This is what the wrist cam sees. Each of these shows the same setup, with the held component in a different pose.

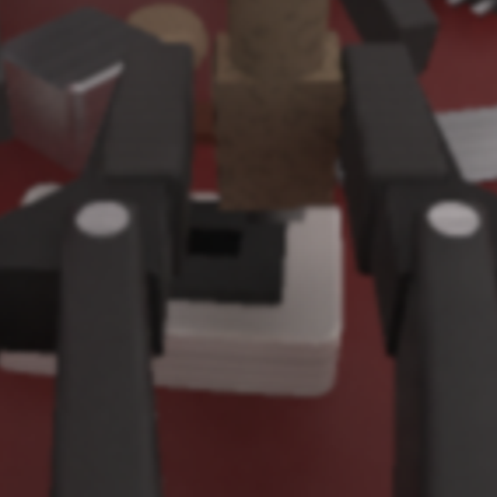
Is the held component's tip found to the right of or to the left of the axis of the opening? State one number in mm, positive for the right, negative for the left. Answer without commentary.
9.5
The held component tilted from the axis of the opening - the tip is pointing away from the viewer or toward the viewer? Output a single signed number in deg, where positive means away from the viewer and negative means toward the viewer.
14
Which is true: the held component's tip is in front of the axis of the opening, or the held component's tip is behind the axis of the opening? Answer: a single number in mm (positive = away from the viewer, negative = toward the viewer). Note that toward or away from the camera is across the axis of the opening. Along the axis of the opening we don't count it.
-2.1
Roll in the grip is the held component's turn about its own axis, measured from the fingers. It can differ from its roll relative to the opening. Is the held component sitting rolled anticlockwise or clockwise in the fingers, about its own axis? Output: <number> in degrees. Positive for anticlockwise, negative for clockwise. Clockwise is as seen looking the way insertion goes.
0
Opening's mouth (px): (210, 241)

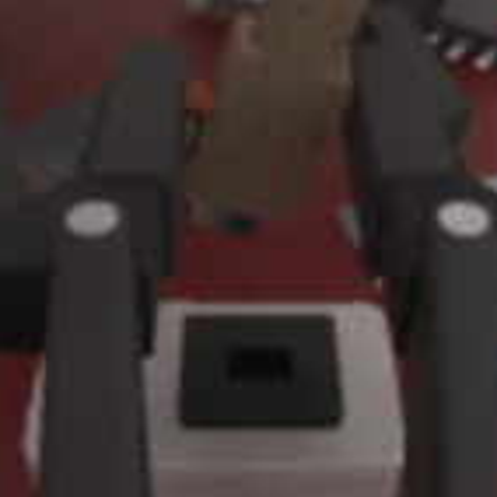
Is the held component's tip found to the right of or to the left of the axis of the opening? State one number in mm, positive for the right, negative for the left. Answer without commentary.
-5.7
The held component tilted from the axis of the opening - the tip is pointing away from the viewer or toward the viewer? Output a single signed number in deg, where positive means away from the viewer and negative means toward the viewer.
6
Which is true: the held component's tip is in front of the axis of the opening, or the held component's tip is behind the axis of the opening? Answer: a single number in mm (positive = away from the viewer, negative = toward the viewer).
10.8
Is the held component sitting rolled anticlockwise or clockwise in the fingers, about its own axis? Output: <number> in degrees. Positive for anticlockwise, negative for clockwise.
-3
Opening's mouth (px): (260, 362)
